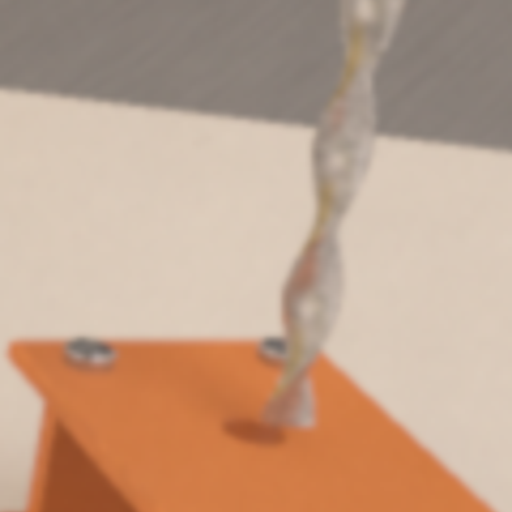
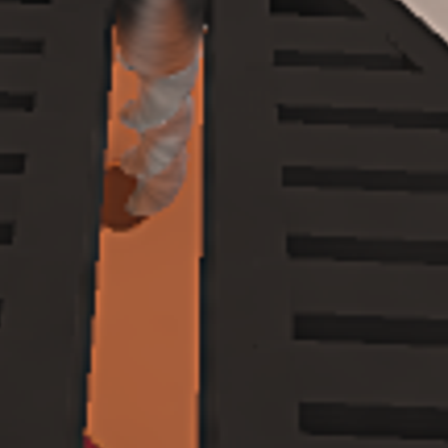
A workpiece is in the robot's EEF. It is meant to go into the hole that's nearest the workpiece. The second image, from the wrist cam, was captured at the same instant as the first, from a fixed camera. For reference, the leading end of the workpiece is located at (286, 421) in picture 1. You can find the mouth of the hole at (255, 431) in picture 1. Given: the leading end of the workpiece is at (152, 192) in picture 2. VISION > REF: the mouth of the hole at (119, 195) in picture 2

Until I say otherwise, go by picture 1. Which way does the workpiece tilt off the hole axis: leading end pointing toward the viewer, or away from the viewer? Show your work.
If it were straight, the workpiece would be seen about 68° from end-on
It's seen about 73° from end-on
Its tail end leans 73 - 68 = 5° away from the viewer, so its leading end points toward the viewer
=> toward
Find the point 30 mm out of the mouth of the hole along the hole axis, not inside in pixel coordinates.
(322, 98)
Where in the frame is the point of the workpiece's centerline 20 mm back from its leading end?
(332, 195)
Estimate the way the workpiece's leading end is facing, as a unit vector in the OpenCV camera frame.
[-0.15, 0.93, 0.35]
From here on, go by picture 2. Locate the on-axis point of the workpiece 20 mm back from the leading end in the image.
(155, 125)
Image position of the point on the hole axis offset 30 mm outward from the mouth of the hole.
(131, 131)
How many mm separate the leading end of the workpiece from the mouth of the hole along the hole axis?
1.8 mm
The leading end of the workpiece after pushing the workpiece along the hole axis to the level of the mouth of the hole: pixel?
(151, 195)
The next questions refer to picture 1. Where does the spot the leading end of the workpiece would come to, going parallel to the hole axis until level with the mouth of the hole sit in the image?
(282, 440)
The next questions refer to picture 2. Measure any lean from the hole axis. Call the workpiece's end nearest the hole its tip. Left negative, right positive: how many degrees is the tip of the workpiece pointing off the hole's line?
2°
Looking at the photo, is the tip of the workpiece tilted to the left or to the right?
To the right.
